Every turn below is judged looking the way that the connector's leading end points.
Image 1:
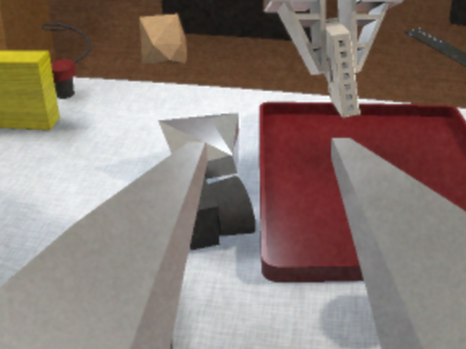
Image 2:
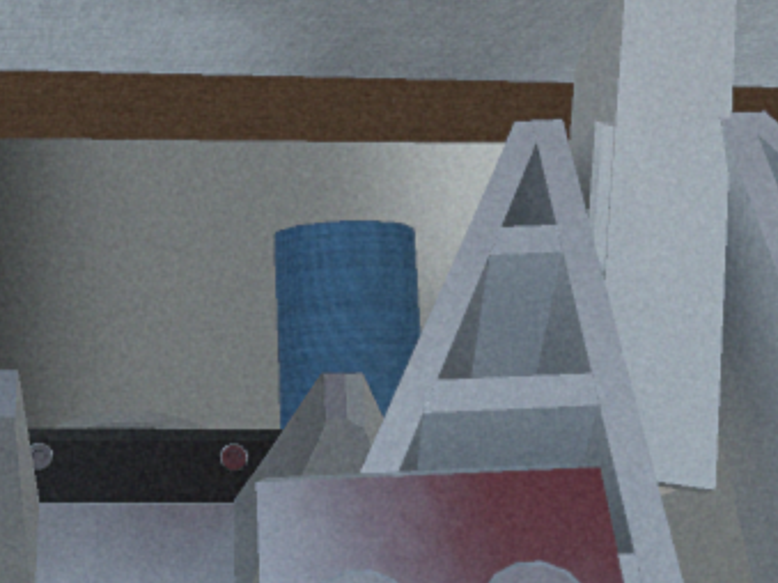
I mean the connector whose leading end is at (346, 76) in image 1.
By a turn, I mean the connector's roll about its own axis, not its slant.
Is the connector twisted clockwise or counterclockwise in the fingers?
clockwise
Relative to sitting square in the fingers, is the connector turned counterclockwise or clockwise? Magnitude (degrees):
clockwise, 11°
